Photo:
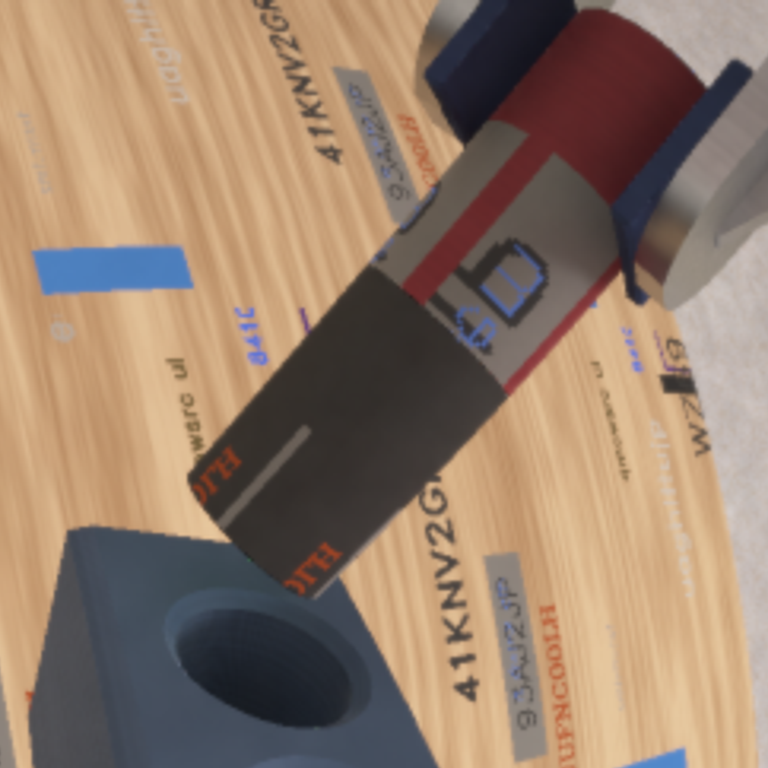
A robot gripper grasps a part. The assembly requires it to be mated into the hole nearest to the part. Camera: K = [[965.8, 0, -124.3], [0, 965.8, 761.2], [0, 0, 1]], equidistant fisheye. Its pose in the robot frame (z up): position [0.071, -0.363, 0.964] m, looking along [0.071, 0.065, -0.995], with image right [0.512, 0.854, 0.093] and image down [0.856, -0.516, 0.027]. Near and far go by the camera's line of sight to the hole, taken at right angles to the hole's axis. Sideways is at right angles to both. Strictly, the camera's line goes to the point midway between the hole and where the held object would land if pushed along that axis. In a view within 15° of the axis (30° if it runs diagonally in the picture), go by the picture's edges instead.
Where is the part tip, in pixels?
[252, 535]

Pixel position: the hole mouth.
[270, 652]

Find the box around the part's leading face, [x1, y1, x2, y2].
[184, 474, 316, 601]

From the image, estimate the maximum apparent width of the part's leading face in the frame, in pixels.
178 px

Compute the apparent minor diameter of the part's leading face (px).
40 px

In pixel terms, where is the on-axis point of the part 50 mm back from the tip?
[570, 177]

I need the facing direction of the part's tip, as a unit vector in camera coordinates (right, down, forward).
[-0.50, 0.61, 0.62]

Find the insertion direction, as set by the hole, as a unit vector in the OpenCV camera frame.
[-0.06, 0.71, 0.70]

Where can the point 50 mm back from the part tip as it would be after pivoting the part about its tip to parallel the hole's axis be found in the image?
[378, 47]

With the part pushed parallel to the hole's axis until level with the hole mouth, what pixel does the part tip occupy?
[231, 599]

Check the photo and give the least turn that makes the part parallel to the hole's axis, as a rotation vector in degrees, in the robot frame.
[14, -12, 19]

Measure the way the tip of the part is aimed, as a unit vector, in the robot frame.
[0.31, -0.70, -0.64]

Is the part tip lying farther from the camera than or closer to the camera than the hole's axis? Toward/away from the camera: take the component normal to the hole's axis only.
Farther

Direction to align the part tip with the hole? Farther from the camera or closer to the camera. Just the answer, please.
Closer

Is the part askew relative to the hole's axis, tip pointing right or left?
Left

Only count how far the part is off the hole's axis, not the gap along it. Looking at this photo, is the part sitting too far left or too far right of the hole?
It's sitting too far left.

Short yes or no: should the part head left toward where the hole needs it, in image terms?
No
